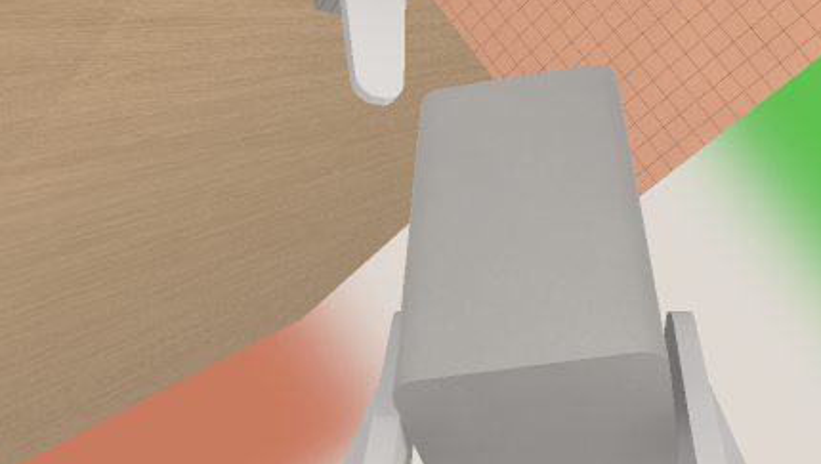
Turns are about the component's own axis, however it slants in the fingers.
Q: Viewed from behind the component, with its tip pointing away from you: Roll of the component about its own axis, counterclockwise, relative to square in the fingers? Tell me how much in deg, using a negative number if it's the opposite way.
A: +9
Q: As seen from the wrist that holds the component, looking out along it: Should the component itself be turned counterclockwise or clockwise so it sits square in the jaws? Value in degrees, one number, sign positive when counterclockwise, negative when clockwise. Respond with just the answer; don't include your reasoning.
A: -9
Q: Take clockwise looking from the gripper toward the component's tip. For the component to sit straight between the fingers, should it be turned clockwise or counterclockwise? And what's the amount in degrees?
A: Clockwise, 9°
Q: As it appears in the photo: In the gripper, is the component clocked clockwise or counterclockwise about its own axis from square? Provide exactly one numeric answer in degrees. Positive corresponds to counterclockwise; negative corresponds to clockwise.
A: +9
